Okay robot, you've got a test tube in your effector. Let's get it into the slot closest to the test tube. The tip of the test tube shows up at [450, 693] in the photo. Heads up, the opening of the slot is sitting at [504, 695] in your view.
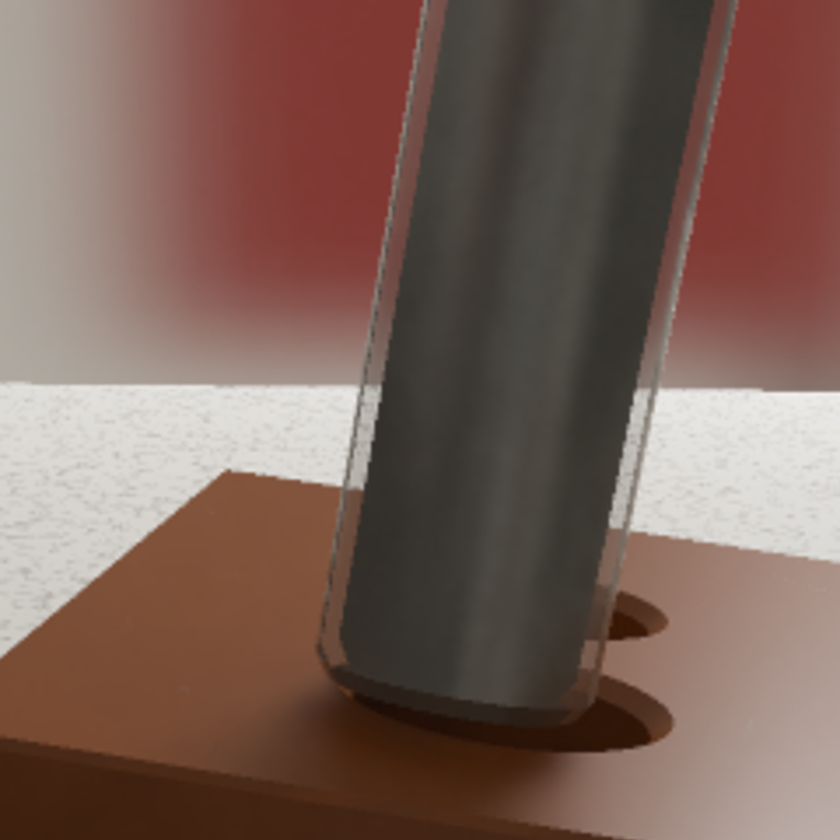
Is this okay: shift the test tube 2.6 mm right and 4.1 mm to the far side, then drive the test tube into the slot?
No. Swing the test tube's tail end 6.4 degrees to the near side, pivoting on its tip. Then make that move, and slide it straight in.
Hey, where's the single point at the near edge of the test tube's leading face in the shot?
[446, 716]
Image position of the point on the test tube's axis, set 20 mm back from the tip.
[530, 268]
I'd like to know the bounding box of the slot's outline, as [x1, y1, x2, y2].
[354, 651, 653, 745]
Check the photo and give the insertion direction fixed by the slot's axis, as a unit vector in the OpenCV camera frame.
[-0.13, 0.93, 0.35]
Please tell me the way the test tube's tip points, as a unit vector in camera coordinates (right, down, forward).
[-0.17, 0.95, 0.25]
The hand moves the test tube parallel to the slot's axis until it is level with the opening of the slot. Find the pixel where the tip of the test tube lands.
[448, 710]
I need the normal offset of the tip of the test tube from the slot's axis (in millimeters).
4.9
